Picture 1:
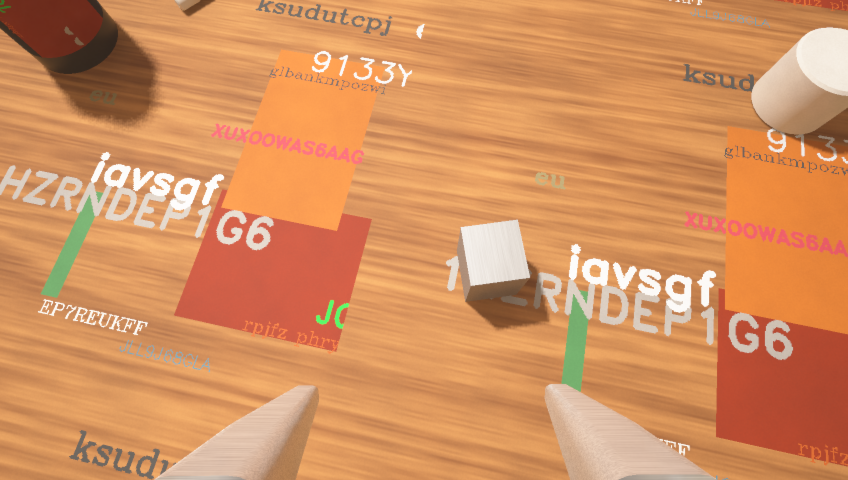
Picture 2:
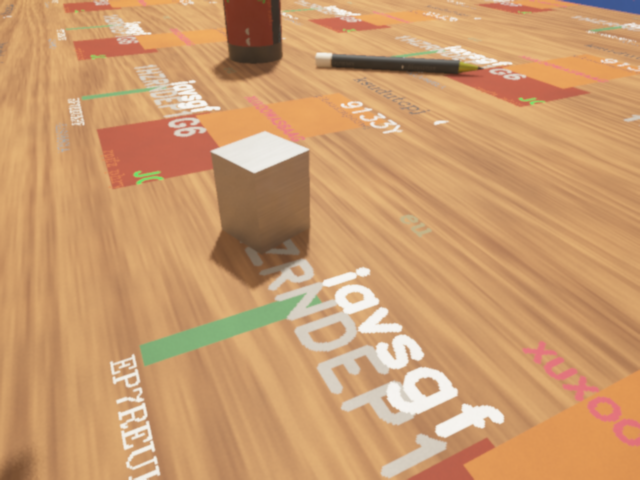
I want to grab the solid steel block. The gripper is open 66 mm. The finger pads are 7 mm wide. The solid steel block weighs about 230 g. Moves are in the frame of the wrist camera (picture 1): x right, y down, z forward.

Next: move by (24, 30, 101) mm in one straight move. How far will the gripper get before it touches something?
About 103 mm
